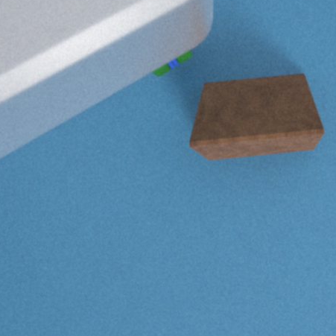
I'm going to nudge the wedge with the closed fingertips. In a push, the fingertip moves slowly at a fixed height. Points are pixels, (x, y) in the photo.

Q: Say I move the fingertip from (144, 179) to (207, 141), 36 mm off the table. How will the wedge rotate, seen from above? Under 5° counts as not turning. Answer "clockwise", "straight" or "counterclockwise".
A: straight
